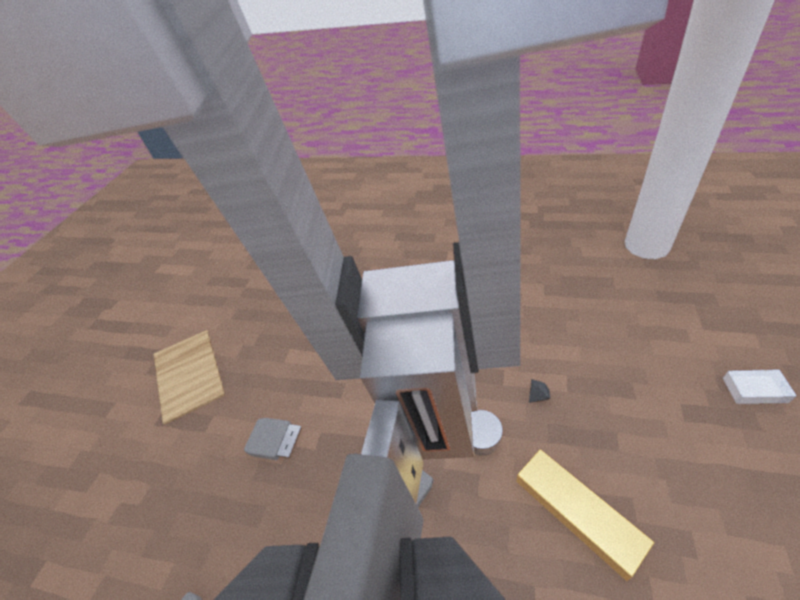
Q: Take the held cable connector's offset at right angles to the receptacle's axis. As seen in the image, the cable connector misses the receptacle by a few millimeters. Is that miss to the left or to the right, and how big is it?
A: To the left, 4.8 mm

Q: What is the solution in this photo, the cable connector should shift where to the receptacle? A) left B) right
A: B

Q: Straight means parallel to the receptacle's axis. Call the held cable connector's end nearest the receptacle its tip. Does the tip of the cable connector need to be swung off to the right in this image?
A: No.

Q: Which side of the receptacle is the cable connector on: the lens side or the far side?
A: the far side

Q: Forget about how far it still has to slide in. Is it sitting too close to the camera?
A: No

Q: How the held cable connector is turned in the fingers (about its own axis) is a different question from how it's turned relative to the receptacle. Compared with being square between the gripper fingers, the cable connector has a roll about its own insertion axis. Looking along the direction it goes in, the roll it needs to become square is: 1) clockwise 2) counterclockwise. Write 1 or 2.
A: 1

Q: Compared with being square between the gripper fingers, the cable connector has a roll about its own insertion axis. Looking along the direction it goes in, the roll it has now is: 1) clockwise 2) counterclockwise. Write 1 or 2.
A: 2
